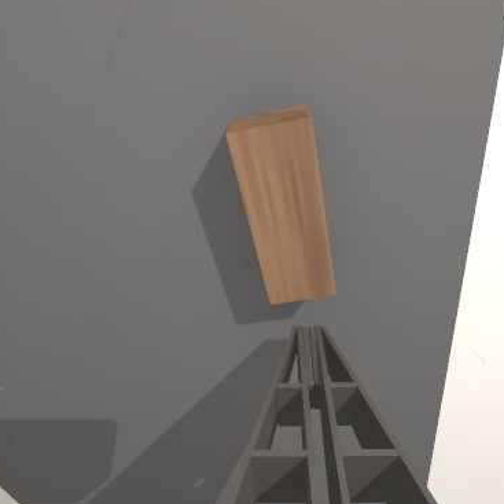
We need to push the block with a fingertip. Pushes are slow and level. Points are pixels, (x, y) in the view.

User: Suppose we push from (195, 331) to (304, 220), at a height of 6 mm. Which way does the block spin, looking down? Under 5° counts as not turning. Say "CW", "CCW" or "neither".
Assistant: CCW
